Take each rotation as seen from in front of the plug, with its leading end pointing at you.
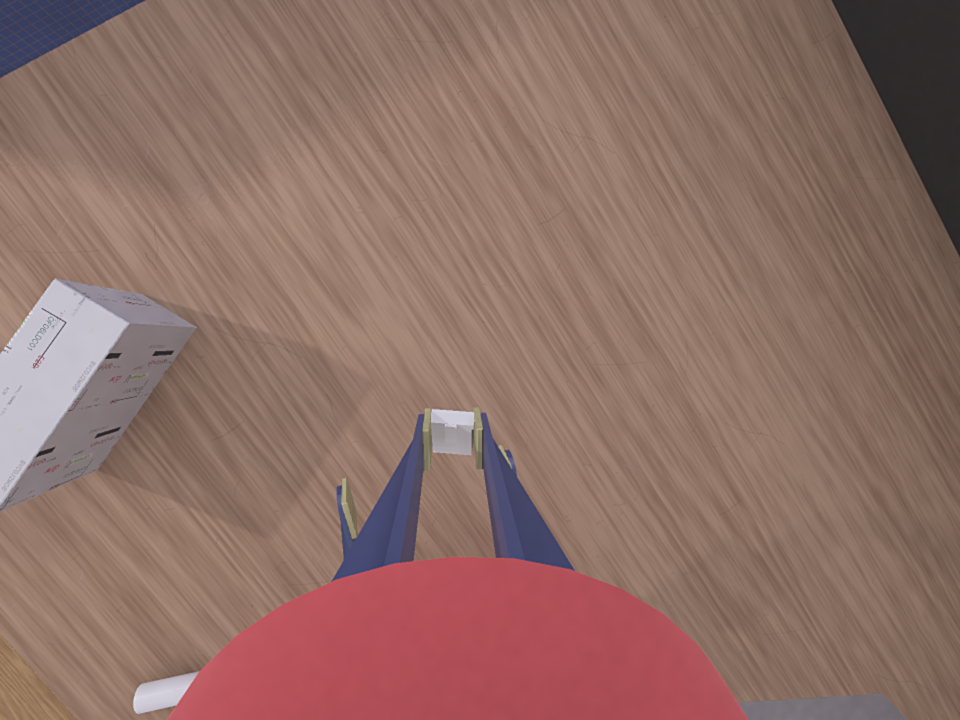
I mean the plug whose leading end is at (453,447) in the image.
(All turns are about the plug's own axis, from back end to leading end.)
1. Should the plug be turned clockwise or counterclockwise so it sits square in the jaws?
clockwise
